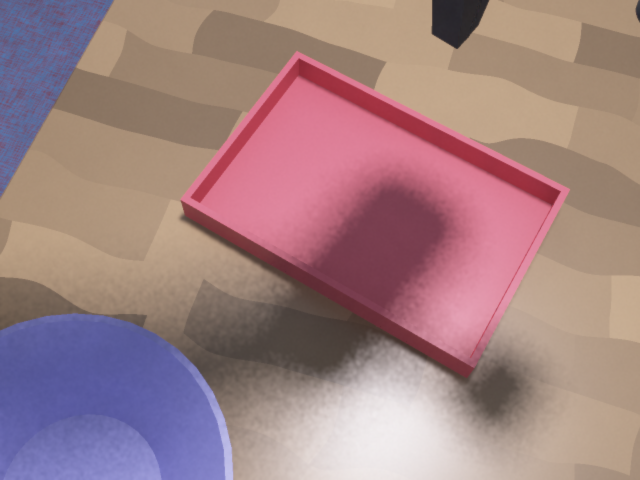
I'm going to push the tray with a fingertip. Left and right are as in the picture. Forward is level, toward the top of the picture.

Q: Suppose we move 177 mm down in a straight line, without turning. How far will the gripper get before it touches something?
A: About 165 mm
